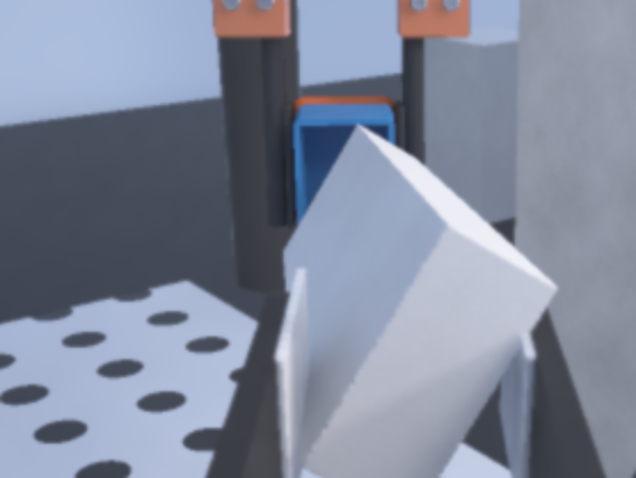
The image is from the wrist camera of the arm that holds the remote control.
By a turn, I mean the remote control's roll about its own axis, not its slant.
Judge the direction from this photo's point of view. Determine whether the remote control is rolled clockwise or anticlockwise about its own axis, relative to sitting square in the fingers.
clockwise

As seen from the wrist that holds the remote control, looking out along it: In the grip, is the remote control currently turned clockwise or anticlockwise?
clockwise

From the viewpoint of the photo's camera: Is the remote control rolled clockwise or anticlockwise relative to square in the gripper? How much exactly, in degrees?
clockwise, 31.2°

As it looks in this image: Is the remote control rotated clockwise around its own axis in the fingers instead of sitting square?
yes
